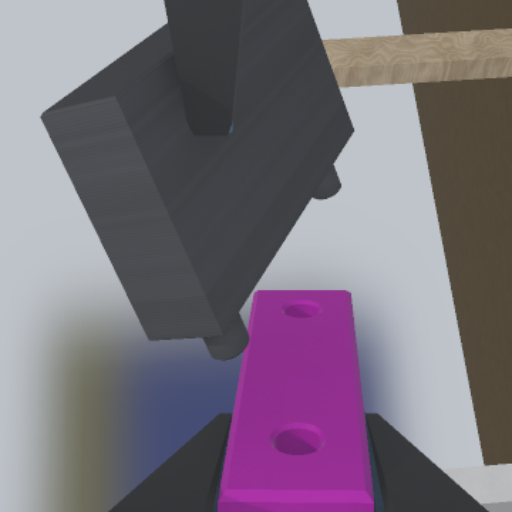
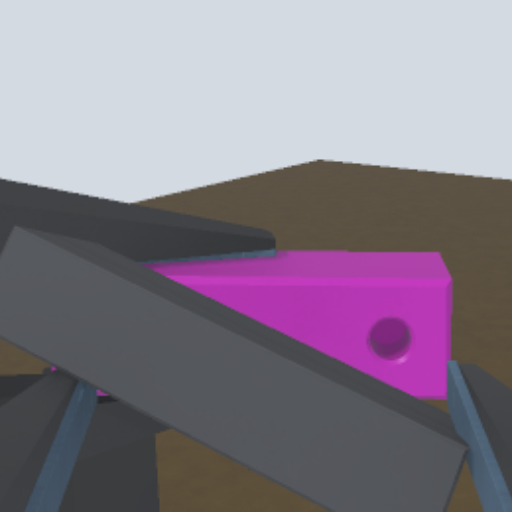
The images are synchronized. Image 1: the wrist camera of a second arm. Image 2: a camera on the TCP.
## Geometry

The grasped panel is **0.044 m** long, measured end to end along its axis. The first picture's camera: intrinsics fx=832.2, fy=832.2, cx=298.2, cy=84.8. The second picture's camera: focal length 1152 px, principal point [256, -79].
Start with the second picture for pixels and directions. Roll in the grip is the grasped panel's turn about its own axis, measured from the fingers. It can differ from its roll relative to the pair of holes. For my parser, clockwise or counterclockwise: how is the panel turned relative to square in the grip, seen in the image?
clockwise
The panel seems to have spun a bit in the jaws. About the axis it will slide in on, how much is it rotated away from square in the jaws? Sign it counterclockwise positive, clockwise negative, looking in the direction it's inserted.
-23.7°
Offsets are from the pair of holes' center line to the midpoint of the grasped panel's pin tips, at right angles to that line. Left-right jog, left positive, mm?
1.2 mm
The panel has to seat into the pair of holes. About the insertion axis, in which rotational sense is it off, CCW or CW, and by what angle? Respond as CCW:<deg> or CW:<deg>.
CW:22.2
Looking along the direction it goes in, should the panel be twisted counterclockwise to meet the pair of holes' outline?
Yes.
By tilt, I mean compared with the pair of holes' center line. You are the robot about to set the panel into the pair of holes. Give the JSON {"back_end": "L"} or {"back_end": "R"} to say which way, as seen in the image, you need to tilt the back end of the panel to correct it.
{"back_end": "R"}
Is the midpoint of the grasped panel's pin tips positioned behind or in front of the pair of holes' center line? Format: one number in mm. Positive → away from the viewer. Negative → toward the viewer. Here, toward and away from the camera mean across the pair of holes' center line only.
-2.5
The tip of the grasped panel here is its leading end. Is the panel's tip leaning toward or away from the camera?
It's leaning away from the camera.
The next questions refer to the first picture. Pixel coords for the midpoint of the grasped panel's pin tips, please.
[285, 260]
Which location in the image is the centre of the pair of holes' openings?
[300, 363]
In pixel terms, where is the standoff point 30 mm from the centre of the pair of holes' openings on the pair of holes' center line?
[299, 196]
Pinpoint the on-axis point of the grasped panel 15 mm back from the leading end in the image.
[254, 185]
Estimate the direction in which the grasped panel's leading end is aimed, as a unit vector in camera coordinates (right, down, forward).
[0.34, 0.89, 0.29]
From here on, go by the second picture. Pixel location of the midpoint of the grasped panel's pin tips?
[265, 368]
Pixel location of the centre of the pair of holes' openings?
[258, 339]
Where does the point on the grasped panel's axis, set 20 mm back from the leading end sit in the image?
[242, 373]
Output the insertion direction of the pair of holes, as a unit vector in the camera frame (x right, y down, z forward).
[0.02, -0.01, 1.00]
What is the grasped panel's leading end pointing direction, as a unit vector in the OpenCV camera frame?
[0.17, 0.32, 0.93]
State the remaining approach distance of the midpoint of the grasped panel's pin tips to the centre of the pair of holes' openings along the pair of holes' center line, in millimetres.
18.2 mm
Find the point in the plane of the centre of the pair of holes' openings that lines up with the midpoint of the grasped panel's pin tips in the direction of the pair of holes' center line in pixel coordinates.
[266, 325]
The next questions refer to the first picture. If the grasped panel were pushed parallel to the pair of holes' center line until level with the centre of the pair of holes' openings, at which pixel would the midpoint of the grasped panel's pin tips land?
[286, 359]
